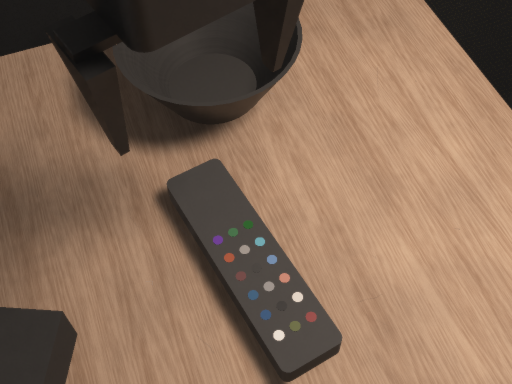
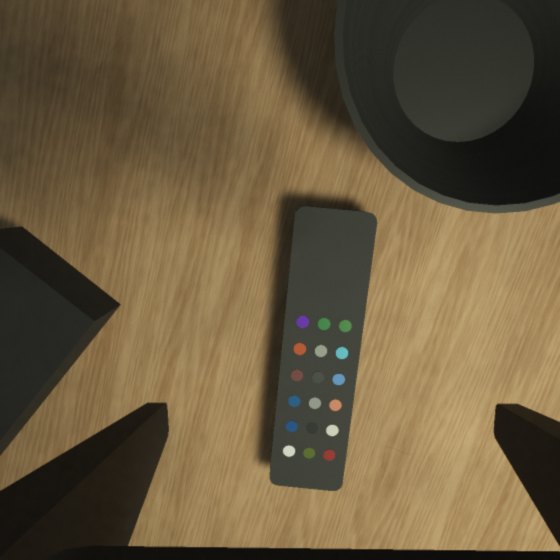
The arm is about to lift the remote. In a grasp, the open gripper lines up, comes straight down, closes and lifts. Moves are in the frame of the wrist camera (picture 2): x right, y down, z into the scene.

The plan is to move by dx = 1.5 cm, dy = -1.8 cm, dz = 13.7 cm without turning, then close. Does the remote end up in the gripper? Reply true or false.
true

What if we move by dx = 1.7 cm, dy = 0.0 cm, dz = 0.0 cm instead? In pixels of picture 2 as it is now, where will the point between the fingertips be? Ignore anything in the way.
(390, 418)

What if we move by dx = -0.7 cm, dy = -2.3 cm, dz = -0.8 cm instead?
(304, 341)

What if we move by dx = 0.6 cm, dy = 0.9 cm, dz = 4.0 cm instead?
(333, 408)

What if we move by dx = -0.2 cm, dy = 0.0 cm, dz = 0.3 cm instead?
(320, 415)

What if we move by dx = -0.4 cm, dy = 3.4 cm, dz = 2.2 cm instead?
(310, 500)

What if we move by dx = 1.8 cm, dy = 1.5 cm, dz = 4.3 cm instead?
(365, 424)
